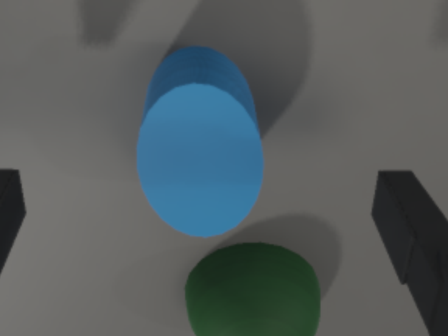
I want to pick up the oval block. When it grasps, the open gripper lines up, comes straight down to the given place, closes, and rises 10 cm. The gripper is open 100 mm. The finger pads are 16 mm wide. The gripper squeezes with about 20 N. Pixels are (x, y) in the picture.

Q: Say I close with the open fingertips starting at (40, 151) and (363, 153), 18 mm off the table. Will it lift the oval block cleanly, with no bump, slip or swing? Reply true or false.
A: true
